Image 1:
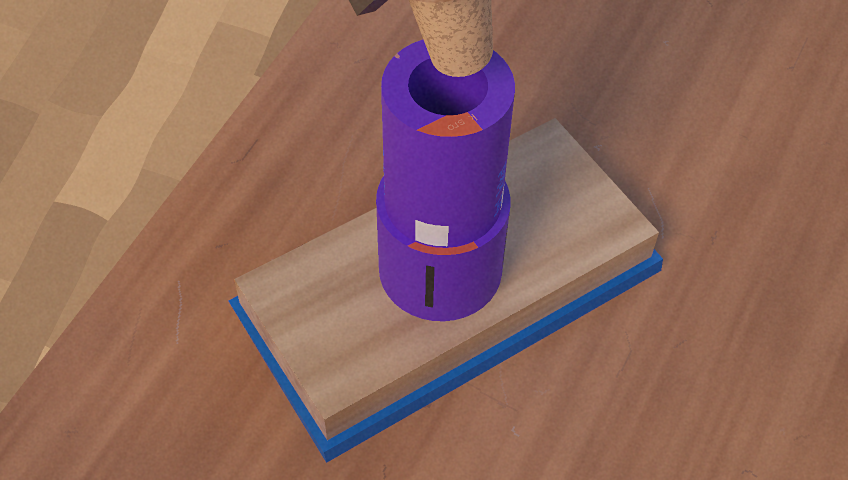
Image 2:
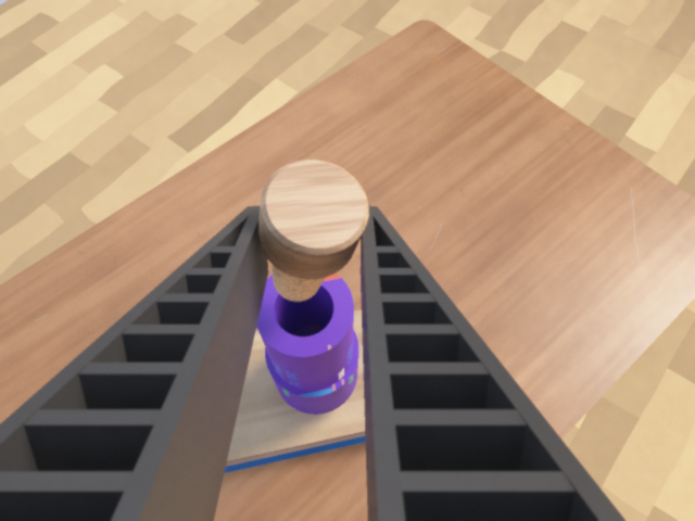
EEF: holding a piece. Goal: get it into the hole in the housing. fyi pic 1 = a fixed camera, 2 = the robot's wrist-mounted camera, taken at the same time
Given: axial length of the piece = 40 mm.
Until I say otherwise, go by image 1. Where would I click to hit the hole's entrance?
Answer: (448, 84)
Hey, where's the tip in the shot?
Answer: (461, 52)
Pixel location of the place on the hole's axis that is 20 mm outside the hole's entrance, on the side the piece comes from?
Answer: (451, 15)
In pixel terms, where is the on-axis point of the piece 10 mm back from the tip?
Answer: (454, 18)
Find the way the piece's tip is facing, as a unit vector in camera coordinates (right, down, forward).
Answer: [0.16, 0.51, 0.85]
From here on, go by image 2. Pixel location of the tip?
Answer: (296, 278)
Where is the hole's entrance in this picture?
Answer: (303, 308)
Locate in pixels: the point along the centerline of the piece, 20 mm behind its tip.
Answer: (305, 246)
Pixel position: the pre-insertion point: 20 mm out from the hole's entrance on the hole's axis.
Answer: (298, 280)
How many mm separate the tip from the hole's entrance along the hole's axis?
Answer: 13 mm
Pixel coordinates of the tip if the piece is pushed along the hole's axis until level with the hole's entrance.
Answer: (300, 296)
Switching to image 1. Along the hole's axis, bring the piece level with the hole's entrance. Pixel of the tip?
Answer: (459, 94)
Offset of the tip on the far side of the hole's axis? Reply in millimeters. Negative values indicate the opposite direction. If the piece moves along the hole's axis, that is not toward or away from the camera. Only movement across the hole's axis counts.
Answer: -3
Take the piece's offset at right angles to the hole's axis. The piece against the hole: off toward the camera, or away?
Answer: toward the camera
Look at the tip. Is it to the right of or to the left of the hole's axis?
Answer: right
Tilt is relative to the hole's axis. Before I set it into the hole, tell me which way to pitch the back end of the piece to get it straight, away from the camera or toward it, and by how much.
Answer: Away from the camera by 4°
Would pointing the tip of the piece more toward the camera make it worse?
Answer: No
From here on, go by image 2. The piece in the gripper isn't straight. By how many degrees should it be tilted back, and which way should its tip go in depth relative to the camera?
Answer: 3°, tip toward the camera
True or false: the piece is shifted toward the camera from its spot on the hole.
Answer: False
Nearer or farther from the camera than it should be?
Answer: farther
